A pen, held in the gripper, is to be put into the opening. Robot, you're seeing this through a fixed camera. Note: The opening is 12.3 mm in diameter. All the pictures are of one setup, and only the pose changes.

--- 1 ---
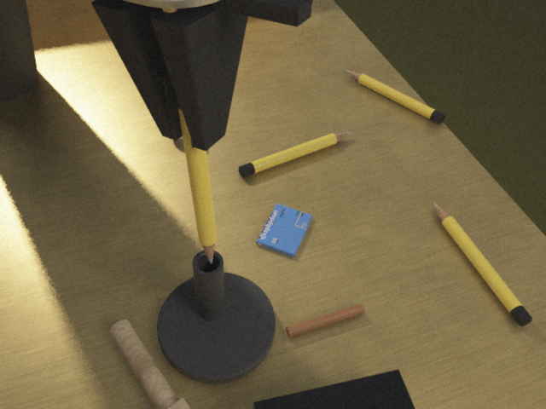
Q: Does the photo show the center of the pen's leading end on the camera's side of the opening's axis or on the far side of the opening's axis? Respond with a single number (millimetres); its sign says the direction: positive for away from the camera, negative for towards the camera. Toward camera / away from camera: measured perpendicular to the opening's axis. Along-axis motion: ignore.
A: -1.6

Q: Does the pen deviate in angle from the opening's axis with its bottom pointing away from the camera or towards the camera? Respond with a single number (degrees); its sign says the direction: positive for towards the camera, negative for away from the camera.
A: +8

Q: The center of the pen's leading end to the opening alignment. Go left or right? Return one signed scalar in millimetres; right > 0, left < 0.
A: -1.7

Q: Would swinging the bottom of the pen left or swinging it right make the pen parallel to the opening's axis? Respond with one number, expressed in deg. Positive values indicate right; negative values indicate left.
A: -3
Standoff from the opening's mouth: 1.4 mm

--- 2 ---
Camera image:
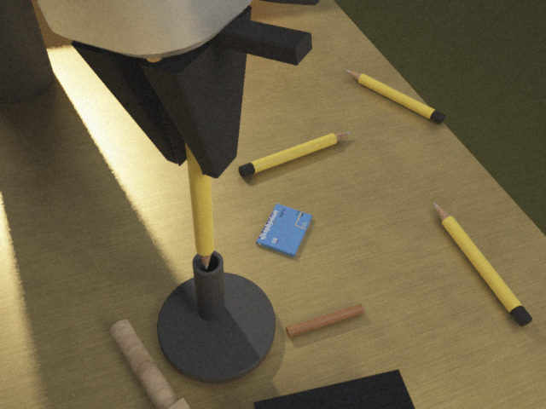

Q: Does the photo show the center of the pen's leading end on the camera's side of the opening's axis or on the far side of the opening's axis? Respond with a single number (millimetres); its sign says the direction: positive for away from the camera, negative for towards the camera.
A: -5.2

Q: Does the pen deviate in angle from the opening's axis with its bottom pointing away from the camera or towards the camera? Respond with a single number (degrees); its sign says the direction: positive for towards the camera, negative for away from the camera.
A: 0

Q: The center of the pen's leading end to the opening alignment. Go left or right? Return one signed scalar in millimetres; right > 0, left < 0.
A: +1.1

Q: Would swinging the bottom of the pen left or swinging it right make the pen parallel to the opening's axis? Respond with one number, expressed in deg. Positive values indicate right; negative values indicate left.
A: 0
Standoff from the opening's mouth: 2.1 mm

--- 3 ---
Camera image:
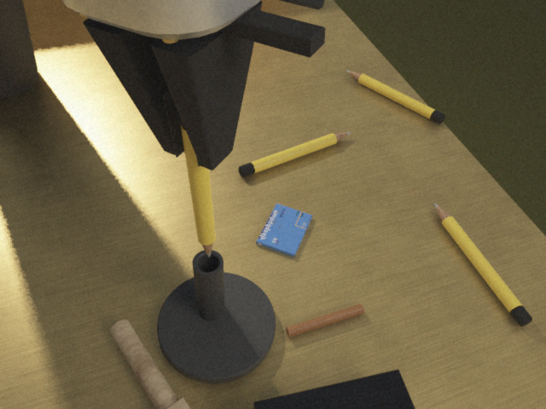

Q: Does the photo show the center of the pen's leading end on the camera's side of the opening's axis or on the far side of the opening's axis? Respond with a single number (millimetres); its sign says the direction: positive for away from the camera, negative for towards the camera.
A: +1.2

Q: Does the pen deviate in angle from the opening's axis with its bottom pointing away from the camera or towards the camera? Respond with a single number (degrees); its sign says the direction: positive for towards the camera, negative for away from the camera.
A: -2

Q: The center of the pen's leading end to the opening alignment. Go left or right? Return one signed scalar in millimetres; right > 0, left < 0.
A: -0.9

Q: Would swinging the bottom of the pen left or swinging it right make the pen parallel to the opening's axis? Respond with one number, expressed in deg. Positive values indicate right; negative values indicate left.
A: -2
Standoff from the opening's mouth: 3.9 mm

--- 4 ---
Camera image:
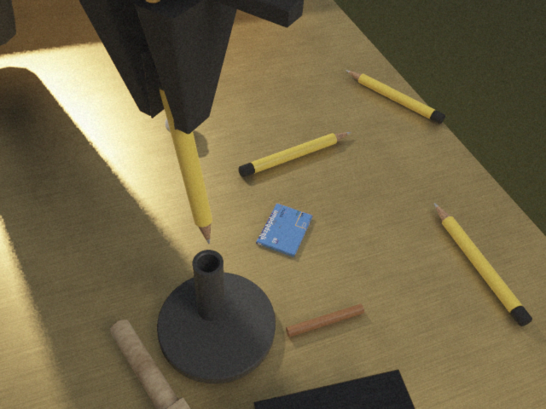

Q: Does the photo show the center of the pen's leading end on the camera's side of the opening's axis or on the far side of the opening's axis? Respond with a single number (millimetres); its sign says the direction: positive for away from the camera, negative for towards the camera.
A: +4.5

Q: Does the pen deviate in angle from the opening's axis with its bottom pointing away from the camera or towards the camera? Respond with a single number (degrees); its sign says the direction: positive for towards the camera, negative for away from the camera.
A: +6

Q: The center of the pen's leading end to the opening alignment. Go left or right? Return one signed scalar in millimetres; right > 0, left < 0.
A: -1.3

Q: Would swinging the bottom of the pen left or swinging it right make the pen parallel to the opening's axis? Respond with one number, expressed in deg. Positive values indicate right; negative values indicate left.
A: -7
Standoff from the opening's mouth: 11.8 mm

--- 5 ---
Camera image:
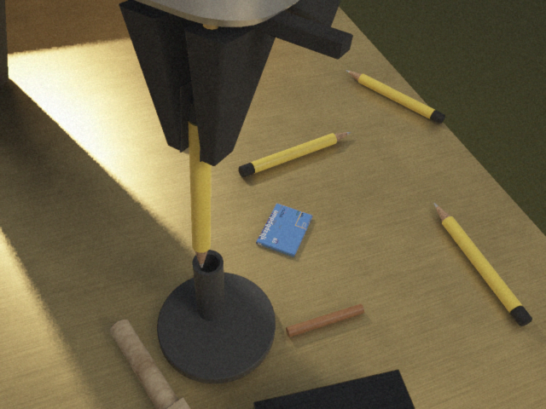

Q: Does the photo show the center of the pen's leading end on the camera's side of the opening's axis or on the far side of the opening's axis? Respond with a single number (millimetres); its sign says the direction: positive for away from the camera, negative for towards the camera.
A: -4.0

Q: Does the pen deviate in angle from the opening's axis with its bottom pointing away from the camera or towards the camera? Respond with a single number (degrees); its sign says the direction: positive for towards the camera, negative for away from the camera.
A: +3

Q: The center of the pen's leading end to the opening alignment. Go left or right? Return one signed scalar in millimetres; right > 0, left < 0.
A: +3.7

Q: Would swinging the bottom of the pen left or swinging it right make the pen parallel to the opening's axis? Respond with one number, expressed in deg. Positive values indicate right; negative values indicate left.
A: +3
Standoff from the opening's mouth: 1.7 mm
